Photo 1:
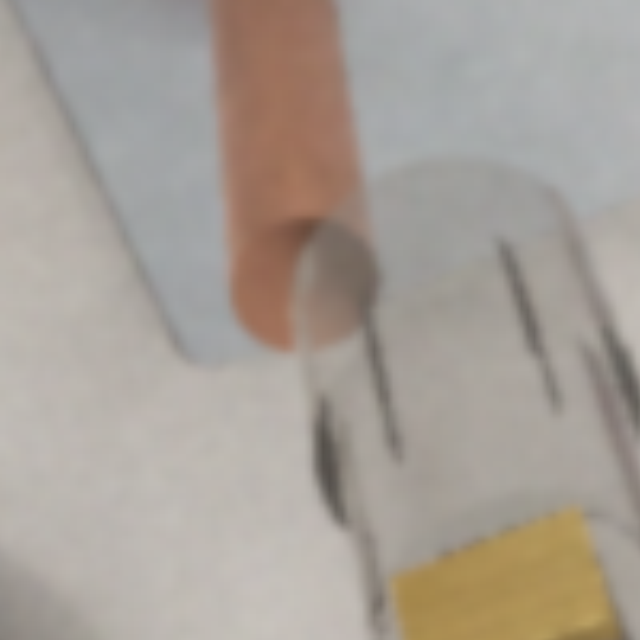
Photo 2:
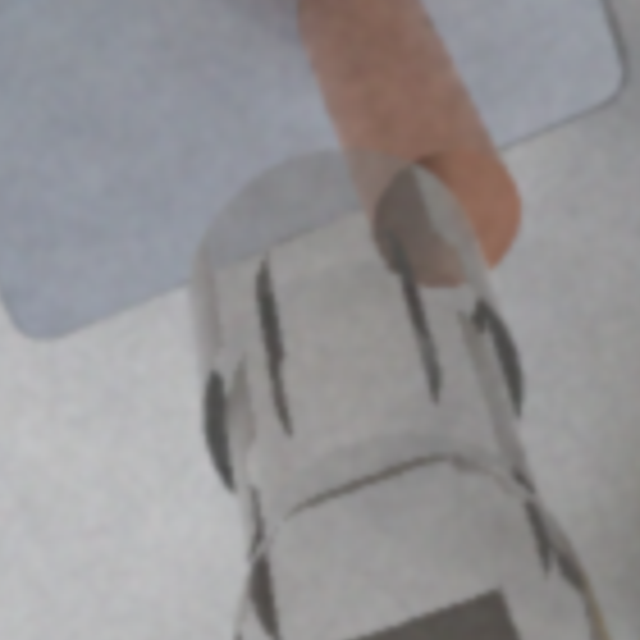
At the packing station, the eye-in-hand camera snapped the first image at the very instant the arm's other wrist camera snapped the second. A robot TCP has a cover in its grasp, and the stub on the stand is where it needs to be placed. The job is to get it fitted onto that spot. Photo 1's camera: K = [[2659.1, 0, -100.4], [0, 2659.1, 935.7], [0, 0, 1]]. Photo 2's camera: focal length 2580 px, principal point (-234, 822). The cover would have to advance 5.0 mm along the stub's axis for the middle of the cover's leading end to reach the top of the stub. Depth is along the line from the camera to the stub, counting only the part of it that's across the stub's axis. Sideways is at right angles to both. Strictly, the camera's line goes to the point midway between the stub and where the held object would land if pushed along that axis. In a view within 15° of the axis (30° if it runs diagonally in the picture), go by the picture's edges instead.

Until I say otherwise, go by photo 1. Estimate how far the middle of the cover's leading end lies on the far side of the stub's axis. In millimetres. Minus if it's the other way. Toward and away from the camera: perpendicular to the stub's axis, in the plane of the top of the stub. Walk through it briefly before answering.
Photo 1: leading end at (440, 296), stub at (304, 286)
Photo 2: leading end at (333, 284), stub at (447, 220)
Let g be the gap along the axis, d the offset away from photo 1's camera, and s the offset to the right in photo 1
s ≈ 7.4 mm
In photo 1 it looks 1.7 mm out along the axis: 0.48 g + 0.88 d - 0.04 s = 1.7
In photo 2 it looks 0.6 mm out along the axis: 0.4 g - 0.88 d - 0.24 s = 0.6
Solving: g = 5.0 mm, d = -0.4 mm
So: -0.4
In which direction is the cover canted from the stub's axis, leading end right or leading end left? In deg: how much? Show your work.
Leading end at (440, 296)
30 mm back along its center line: (517, 590)
If it were straight, that would be at (500, 605)
The difference has a component of 19.2 px right
At about 21.74 px/mm, that's 19.2 / 21.74 = 0.9 mm
Its tail end leans asin(0.9 / 30) = 2° that way, so its leading end points left
So: 2° left
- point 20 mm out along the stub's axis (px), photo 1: (326, 471)
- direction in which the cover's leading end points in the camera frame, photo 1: [0.03, -0.64, 0.76]
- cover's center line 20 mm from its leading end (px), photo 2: (369, 442)
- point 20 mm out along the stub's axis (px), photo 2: (507, 358)
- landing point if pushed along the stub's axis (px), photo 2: (323, 252)
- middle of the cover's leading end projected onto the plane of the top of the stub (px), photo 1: (432, 254)
